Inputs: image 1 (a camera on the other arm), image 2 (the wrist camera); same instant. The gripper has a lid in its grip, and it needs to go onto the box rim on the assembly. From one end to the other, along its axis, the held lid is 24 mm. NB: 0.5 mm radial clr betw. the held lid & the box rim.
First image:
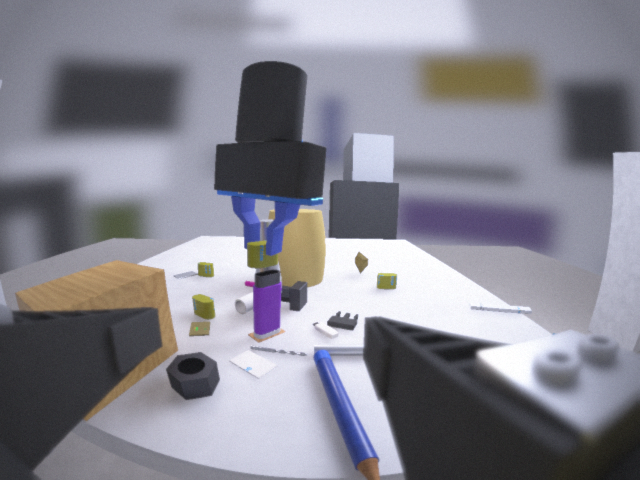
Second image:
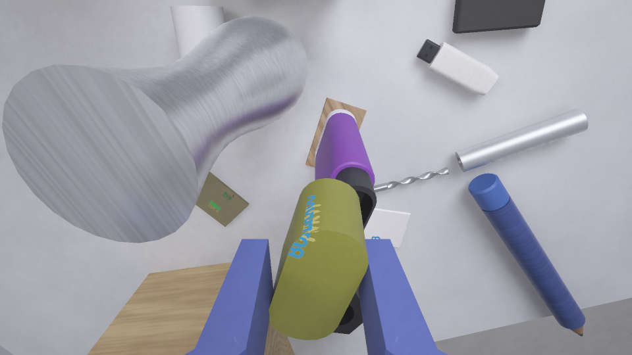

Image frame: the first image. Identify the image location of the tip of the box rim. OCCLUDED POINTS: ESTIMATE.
(267, 272)
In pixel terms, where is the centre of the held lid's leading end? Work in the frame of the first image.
(262, 265)
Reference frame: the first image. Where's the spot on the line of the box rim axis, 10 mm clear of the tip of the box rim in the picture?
(267, 263)
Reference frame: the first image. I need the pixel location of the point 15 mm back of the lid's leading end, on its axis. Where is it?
(262, 251)
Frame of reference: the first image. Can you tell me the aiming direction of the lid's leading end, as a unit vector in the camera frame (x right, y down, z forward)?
[-0.06, 0.98, 0.18]
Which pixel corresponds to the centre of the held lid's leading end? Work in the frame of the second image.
(319, 229)
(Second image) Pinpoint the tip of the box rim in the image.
(346, 225)
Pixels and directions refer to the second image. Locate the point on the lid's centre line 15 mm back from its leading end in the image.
(316, 264)
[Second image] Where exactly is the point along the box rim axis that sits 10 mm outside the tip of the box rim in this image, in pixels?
(349, 246)
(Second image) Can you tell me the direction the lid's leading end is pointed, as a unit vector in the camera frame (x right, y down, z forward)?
[0.05, -0.45, 0.89]
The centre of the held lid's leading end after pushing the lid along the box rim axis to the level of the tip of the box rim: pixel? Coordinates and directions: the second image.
(319, 217)
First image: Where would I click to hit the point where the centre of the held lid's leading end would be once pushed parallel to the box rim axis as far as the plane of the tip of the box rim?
(262, 270)
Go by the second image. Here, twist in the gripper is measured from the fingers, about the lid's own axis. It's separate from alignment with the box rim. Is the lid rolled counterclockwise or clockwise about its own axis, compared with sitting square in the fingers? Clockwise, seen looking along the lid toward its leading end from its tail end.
Clockwise
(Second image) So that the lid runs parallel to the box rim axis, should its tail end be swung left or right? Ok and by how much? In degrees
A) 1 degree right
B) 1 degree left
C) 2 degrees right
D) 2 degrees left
C
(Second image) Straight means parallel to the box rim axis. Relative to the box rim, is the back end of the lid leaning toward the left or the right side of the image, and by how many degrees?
Toward the left side, 2 degrees
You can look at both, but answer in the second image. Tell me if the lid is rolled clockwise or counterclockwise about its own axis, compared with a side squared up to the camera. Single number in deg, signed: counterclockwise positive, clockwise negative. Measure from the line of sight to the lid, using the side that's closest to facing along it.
-14
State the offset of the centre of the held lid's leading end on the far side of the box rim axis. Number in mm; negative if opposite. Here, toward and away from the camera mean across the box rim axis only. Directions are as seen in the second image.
-4
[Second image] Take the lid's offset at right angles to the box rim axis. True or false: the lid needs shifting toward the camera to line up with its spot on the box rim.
False
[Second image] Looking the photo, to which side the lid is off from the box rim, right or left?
Left
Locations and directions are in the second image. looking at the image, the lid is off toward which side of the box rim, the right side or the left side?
the left side
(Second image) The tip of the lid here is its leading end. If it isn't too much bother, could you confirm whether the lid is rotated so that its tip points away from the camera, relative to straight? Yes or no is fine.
Yes
